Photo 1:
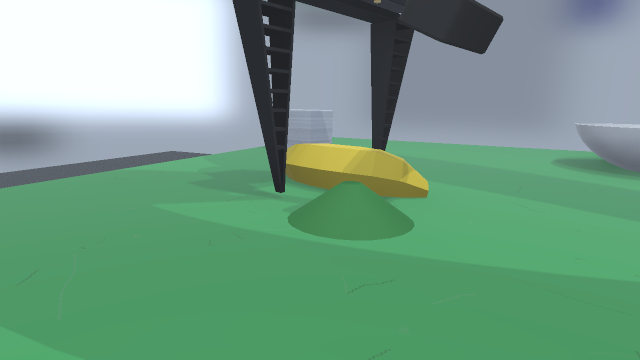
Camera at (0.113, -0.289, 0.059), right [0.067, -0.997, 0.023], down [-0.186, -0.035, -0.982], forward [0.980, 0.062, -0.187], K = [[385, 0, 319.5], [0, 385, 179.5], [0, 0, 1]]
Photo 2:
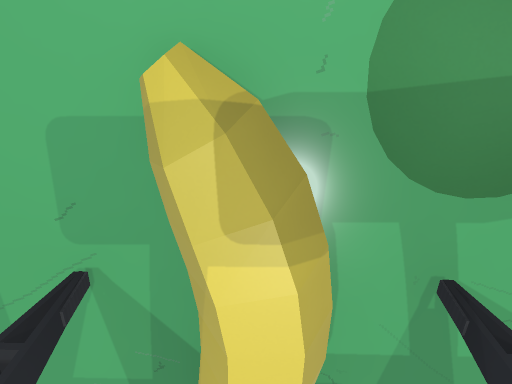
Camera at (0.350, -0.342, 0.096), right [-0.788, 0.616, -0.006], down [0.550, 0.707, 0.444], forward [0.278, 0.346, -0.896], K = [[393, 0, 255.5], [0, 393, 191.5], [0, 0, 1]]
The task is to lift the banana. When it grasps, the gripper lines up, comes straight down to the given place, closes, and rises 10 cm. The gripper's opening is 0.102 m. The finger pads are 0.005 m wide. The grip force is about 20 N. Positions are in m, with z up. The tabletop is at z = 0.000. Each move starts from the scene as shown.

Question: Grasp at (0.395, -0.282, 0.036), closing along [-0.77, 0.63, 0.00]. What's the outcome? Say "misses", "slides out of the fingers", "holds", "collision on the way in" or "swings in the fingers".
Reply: misses

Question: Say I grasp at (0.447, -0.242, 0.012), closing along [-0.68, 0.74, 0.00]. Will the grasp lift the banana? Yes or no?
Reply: No

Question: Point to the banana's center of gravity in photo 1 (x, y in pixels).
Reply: (338, 167)

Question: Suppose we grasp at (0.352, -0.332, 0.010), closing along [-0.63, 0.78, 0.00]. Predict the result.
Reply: A finger hits the cone on the way in.

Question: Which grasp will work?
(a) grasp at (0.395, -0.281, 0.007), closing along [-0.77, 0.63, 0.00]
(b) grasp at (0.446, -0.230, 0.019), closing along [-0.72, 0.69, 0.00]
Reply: (a)

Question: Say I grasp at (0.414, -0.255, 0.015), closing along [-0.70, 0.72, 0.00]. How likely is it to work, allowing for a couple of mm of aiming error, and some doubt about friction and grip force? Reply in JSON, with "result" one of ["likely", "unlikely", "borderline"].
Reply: {"result": "borderline"}
